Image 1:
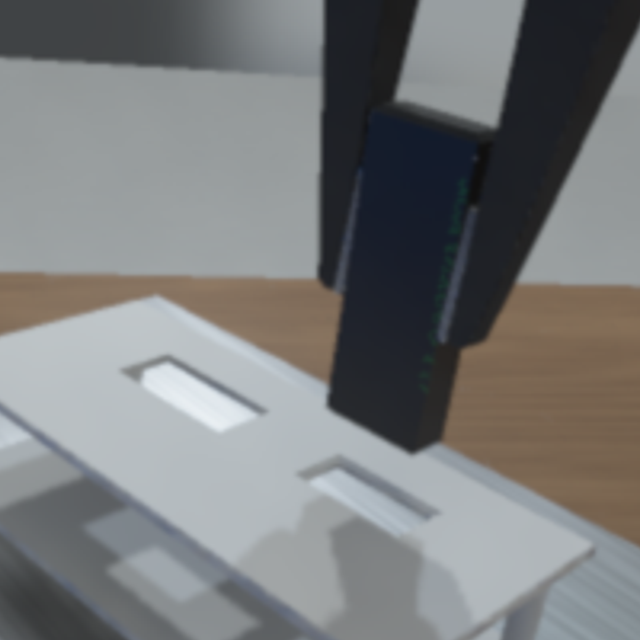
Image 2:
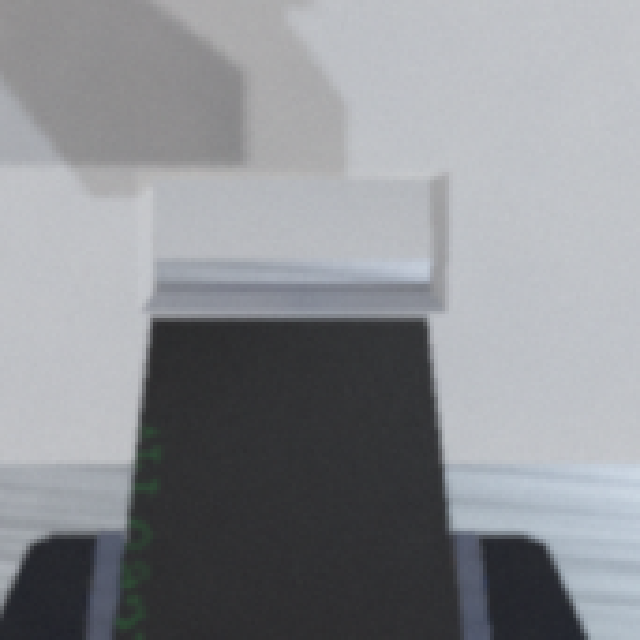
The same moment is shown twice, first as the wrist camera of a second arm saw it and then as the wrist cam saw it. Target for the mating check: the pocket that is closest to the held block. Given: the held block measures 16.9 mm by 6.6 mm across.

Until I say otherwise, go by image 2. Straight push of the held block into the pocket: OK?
Yes. It's lined up and straight, so push it straight in.
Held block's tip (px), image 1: (381, 429)
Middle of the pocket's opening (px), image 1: (367, 493)
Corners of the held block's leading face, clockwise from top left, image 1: (333, 413), (353, 405), (431, 446), (411, 456)
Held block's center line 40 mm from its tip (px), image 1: (431, 162)
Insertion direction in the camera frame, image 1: [-0.10, 0.87, 0.48]
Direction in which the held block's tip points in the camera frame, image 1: [-0.10, 0.87, 0.48]
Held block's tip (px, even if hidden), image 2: (289, 353)
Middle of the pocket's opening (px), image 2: (293, 242)
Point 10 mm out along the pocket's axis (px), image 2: (293, 337)
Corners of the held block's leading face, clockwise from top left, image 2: (167, 319), (410, 320), (409, 386), (168, 385)
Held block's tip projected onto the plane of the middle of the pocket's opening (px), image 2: (289, 246)
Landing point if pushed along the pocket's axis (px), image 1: (369, 493)
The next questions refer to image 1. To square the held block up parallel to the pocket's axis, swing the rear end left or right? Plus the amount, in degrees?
0 deg
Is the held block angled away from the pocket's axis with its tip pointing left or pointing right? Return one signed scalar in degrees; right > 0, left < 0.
0
